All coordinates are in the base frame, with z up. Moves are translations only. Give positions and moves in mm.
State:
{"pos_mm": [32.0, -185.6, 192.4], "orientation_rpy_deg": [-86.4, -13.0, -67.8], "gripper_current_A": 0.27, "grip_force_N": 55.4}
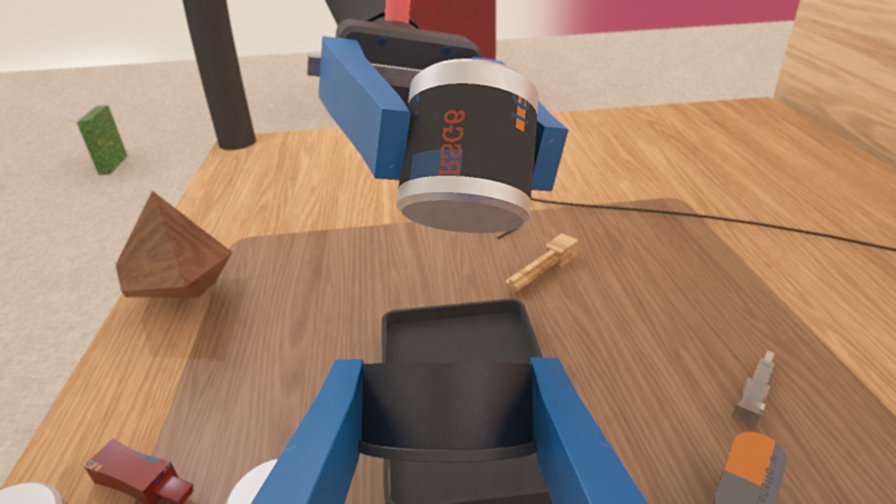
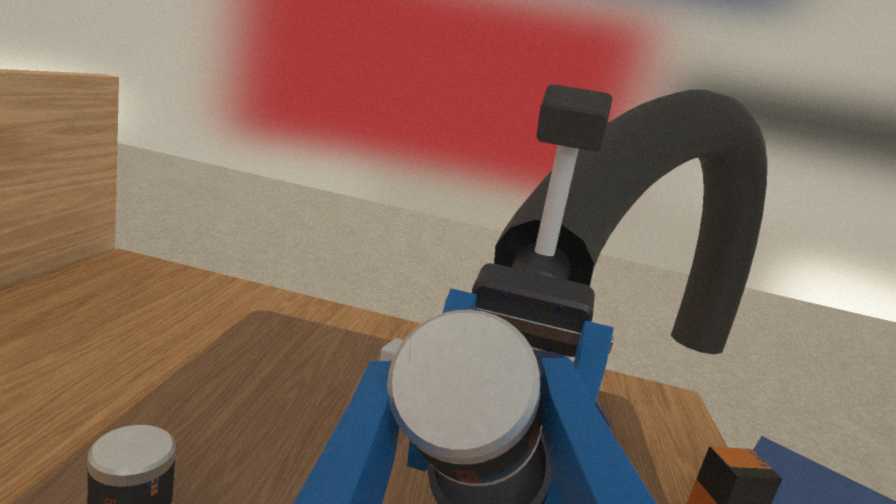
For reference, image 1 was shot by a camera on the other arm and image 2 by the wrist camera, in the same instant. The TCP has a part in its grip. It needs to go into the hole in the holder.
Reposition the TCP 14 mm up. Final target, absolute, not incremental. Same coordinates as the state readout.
[32.0, -185.6, 206.4]
